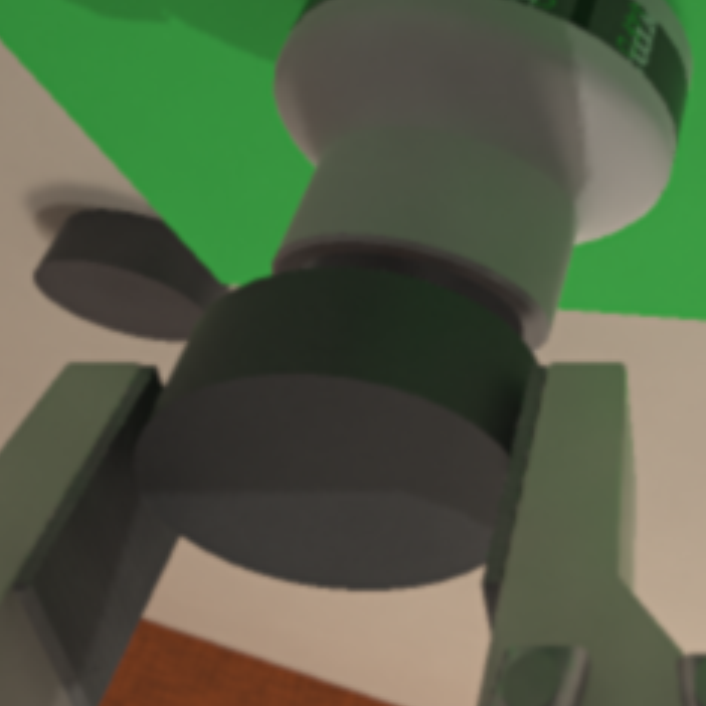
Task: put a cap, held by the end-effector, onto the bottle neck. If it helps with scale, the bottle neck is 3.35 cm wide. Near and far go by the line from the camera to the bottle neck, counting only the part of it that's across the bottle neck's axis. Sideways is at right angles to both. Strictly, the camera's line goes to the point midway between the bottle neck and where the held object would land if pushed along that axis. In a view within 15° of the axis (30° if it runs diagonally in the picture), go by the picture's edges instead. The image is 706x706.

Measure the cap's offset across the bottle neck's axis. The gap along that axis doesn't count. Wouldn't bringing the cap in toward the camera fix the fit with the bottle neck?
No
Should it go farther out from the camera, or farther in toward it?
Farther out from the camera, 2 mm.
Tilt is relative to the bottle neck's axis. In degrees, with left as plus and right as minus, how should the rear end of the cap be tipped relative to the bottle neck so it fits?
+2°
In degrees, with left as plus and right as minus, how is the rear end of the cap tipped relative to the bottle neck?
-2°
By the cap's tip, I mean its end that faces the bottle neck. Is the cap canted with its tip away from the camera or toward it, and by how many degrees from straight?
Tip away from the camera, 14°
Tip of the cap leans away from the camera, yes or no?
Yes
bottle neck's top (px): [410, 309]
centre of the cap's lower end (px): [370, 382]
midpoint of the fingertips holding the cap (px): [361, 429]
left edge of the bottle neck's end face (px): [275, 271]
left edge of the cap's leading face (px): [188, 340]
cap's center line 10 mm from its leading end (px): [342, 467]
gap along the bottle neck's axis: 1.0 cm
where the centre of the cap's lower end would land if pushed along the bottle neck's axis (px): [400, 301]
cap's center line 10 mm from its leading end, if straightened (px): [335, 476]
